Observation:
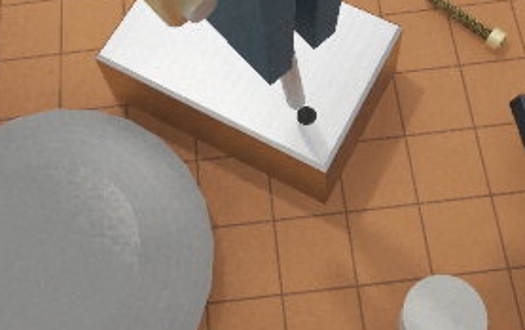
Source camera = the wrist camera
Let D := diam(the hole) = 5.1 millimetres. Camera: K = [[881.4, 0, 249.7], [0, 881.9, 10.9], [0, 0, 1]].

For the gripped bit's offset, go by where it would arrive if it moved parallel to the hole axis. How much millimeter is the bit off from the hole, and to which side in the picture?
2.3 mm to the left
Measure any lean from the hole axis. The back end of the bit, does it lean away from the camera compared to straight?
No
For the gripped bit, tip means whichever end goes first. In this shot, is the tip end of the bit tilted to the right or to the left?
It's tilted to the right.
